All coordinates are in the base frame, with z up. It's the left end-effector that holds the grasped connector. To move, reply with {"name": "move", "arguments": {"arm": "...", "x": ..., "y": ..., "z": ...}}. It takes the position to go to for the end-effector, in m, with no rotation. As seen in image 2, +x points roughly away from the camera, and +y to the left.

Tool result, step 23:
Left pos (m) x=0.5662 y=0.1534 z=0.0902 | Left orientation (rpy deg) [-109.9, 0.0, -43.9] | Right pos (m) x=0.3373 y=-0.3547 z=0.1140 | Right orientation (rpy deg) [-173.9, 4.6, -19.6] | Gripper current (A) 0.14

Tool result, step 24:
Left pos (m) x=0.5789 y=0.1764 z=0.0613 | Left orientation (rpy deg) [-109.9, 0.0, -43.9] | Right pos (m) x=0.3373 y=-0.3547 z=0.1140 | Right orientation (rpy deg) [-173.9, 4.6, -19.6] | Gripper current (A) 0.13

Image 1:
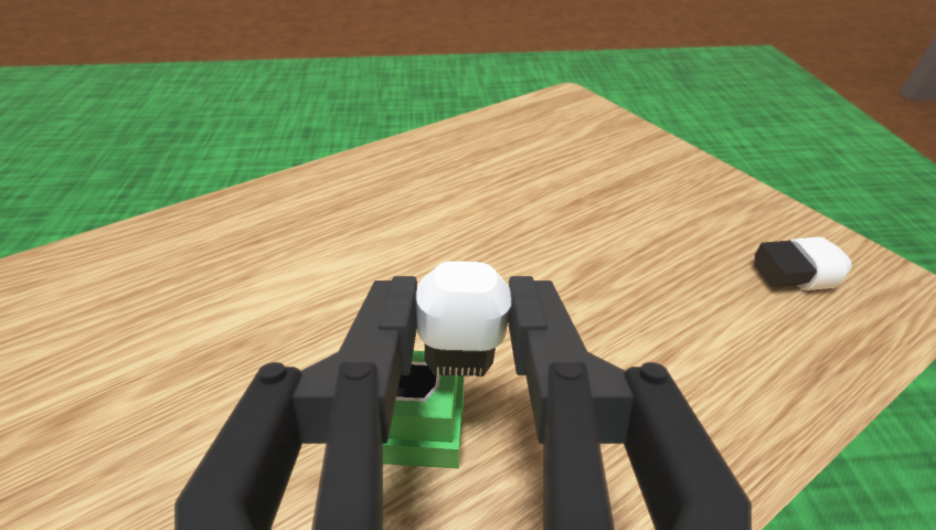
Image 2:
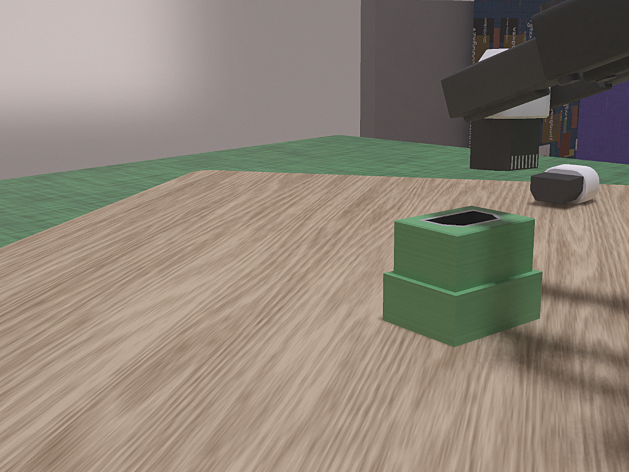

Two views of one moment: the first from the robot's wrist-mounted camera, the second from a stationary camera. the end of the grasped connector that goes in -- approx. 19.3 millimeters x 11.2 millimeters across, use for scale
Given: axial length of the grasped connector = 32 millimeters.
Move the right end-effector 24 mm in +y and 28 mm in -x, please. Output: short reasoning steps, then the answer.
Now at x=0.3373 y=-0.3547 z=0.1140
Move by x=-0.0280 y=0.0240 z=0.0000
x: 0.3373 - 0.0280 = 0.3093
y: -0.3547 + 0.0240 = -0.3307
z: 0.1140 + 0.0000 = 0.1140
So: {"name": "move", "arguments": {"arm": "right", "x": 0.3093, "y": -0.3307, "z": 0.1140}}
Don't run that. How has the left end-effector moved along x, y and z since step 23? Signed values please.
x=0.0127 y=0.0230 z=-0.0289
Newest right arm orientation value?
[-173.9, 4.6, -19.6]
